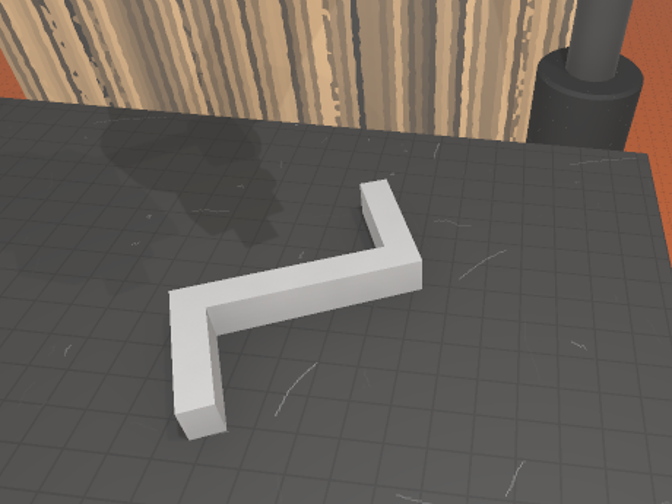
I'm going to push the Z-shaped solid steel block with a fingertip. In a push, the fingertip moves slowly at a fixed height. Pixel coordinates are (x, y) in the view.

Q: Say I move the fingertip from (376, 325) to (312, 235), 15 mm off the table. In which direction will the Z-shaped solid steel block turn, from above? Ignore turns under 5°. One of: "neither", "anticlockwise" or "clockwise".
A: anticlockwise

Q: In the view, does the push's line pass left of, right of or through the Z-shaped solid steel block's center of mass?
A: Right of it

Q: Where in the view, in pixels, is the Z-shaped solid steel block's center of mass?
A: (302, 290)

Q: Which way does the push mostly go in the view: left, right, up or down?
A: up
